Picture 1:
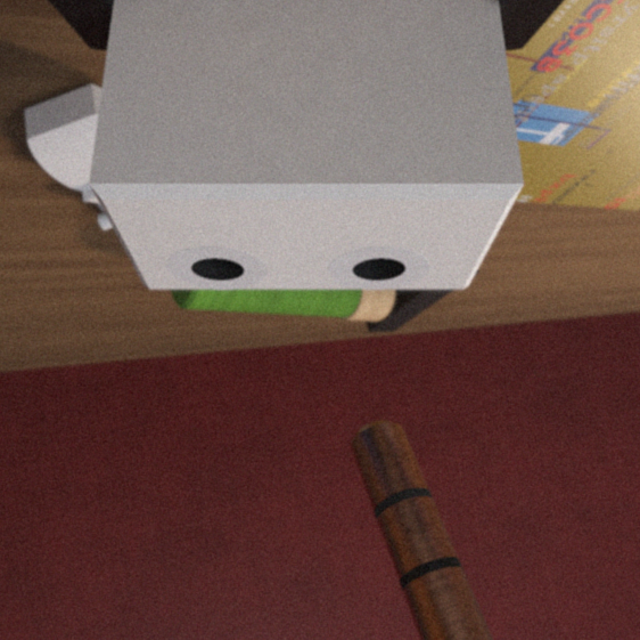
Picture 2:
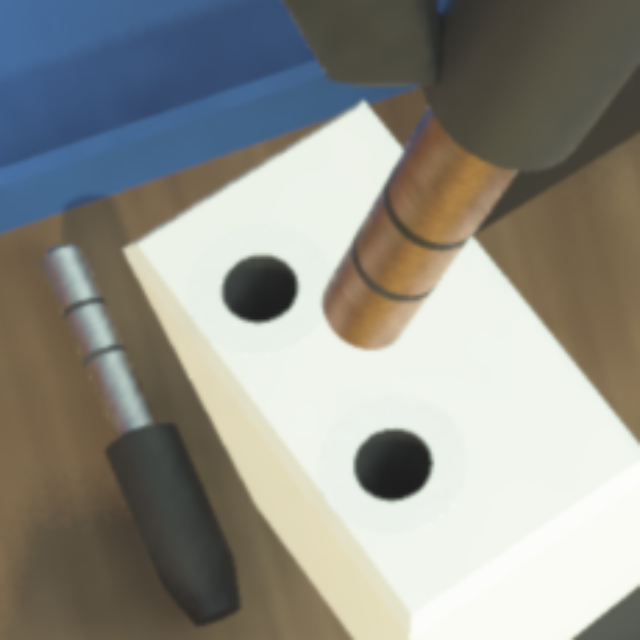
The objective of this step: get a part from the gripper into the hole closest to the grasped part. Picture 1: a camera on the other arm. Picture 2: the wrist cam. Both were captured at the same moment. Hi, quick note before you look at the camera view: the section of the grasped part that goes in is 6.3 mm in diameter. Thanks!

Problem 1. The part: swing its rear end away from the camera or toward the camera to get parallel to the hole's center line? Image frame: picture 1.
Away
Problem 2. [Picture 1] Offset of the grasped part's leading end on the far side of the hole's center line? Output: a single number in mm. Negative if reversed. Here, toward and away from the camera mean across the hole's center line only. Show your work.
Picture 1: tip at (374, 431), hole at (378, 269)
Picture 2: tip at (361, 315), hole at (393, 464)
Let g be the gap along the axis, d the offset away from picture 1's camera, and s the offset to the right in picture 1
s ≈ -1.4 mm
In picture 1 it looks 18.5 mm out along the axis: 0.91 g + 0.43 d = 18.5
In picture 2 it looks 0.9 mm across the axis (right is positive): -0.91 d + 0.42 s = 0.9
Solving: g = 21.1 mm, d = -1.6 mm
Answer: -1.6
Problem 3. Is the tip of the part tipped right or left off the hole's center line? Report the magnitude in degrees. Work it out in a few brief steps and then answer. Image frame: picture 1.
Tip at (374, 431)
20 mm back along its center line: (443, 606)
If it were straight, that would be at (381, 623)
The difference has a component of 61.3 px right
At about 10.09 px/mm, that's 61.3 / 10.09 = 6.1 mm
Its rear end leans asin(6.1 / 20) = 18° that way, so its tip points left
Answer: 18° left
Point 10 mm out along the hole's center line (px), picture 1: (382, 343)
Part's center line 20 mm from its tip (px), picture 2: (449, 177)
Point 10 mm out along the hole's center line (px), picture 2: (377, 411)
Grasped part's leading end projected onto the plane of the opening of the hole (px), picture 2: (397, 441)
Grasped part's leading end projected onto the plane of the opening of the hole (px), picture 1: (367, 264)
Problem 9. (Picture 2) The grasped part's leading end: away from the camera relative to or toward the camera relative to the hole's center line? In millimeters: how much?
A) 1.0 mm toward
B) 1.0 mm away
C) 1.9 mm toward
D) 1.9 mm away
D
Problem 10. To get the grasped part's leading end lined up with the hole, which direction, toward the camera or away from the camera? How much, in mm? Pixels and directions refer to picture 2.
1.9 mm toward
